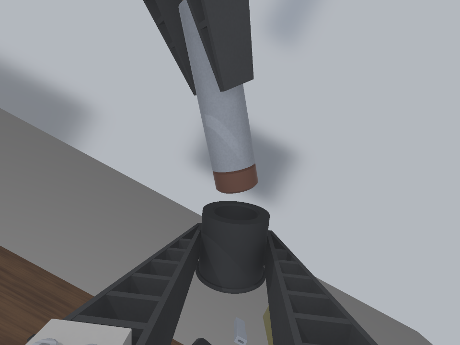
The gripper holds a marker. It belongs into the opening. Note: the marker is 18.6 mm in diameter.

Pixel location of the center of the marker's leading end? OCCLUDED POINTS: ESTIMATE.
(237, 186)
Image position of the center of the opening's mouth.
(236, 211)
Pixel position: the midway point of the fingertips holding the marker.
(221, 88)
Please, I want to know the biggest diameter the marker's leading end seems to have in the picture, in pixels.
38 px
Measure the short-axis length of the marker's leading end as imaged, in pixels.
12 px
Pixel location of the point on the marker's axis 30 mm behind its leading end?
(224, 117)
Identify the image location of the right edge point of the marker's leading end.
(256, 183)
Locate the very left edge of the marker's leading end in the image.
(218, 188)
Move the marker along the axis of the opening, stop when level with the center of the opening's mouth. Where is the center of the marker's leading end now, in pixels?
(234, 212)
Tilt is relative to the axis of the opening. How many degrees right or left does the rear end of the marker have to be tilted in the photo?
15° right.
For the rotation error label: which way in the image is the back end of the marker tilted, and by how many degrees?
Left, 15°
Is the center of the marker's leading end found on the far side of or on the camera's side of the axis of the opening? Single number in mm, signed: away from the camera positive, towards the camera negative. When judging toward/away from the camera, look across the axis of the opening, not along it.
-2.3
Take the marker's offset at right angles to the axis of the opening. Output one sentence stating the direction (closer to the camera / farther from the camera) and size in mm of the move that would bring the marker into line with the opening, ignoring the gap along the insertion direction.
Move it 2.3 mm farther from the camera.
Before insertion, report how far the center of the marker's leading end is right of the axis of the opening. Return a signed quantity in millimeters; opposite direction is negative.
-0.5
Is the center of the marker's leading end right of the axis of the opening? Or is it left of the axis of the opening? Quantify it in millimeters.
Left, 0.5 mm
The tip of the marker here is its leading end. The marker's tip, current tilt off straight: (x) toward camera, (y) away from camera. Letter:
y
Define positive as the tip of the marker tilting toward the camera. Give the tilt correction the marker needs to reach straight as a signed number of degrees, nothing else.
6
